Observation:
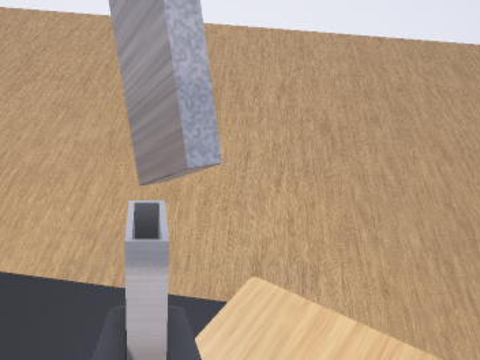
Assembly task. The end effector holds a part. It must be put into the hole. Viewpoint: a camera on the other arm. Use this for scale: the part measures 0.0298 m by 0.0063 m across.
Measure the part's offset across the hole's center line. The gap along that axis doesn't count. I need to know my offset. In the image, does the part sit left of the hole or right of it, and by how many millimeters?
Right of it, 6.2 mm
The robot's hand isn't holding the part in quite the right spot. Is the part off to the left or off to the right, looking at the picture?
It's off to the right.
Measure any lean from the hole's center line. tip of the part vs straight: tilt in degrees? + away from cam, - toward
-16°
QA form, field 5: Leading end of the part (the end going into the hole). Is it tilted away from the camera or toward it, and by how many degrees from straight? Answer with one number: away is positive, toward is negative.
-16°
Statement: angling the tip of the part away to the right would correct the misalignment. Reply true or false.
false
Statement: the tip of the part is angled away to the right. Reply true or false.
true
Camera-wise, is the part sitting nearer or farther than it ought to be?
nearer
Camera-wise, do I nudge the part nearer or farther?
farther
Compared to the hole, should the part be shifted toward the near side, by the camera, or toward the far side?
Toward the far side, 21.1 mm.
